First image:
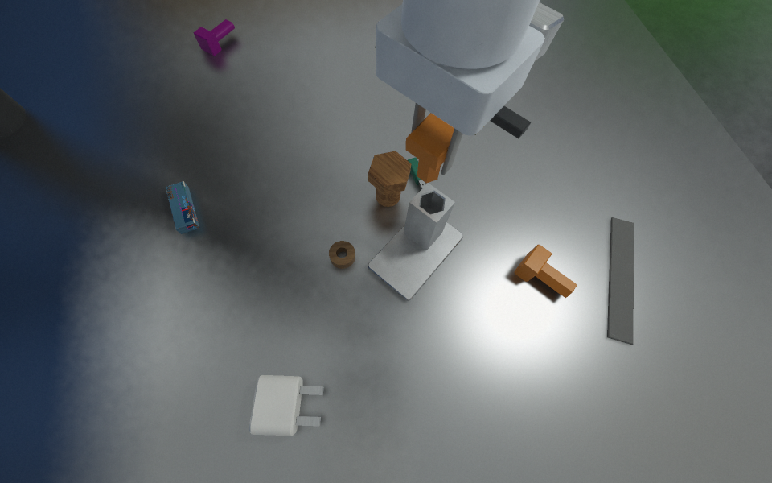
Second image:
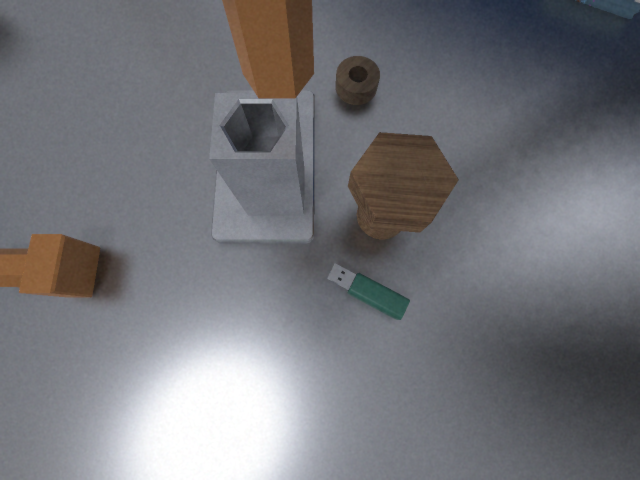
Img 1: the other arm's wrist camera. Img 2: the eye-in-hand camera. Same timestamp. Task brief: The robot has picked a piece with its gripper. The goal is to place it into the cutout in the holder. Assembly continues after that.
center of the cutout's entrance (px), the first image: [432, 202]
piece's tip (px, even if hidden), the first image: [428, 173]
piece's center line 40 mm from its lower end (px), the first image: [433, 142]
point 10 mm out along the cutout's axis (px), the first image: [434, 196]
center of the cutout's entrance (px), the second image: [254, 125]
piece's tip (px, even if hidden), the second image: [278, 75]
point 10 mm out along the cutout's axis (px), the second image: [247, 106]
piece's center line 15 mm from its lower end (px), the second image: [270, 19]
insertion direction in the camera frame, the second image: [0.00, 0.24, 0.97]
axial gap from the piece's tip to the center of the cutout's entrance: 27.1 mm
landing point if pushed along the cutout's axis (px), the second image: [288, 133]
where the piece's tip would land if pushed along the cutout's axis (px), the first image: [423, 191]
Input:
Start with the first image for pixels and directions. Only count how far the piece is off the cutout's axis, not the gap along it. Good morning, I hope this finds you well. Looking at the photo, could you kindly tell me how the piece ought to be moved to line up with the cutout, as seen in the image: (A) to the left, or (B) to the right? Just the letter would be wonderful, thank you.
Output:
B
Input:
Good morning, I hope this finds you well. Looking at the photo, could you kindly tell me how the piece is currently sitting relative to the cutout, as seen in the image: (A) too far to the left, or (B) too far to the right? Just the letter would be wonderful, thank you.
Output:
A
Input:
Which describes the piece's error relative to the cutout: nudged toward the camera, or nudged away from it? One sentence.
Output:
It's nudged away from the camera.
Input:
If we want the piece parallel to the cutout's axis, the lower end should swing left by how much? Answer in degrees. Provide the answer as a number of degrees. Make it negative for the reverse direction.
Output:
2
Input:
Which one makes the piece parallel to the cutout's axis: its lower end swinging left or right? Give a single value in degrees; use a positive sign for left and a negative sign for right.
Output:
2
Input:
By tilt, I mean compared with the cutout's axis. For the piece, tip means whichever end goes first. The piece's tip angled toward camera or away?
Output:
away
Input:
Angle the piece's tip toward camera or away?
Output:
toward
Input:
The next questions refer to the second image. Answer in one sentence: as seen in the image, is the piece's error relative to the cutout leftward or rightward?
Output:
Its error is rightward.
